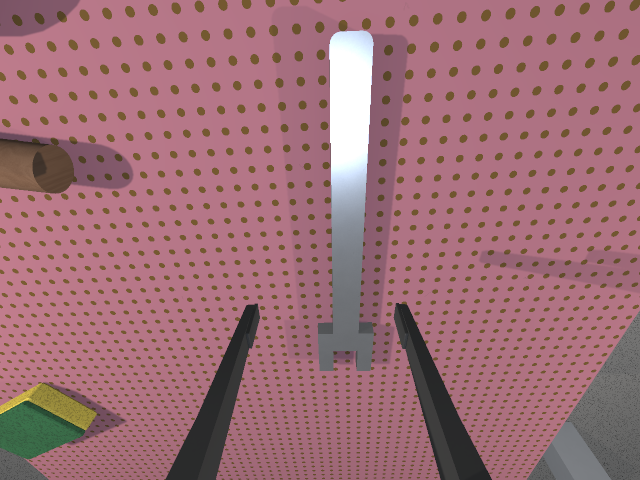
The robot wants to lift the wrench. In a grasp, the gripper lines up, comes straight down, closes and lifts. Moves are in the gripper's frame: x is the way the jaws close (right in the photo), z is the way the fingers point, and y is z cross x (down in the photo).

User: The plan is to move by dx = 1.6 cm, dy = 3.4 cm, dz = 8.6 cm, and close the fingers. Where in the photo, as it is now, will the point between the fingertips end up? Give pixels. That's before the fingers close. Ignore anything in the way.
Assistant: [346, 265]

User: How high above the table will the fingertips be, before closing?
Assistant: 0.8 cm

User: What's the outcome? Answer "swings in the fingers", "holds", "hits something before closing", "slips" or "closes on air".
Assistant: holds

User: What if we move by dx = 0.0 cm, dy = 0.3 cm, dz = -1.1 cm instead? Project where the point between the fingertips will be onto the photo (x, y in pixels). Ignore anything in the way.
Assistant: [326, 333]

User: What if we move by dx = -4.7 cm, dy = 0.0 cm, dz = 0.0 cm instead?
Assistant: [232, 310]

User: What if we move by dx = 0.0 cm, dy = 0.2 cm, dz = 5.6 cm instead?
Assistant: [326, 252]

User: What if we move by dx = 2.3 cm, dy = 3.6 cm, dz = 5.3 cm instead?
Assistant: [358, 294]

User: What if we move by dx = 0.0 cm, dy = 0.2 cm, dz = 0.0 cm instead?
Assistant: [326, 313]

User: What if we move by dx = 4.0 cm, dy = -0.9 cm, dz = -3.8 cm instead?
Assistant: [436, 366]

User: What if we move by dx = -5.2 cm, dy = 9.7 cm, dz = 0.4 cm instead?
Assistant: [250, 413]

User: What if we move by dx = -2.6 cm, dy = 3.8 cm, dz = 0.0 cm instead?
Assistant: [279, 360]
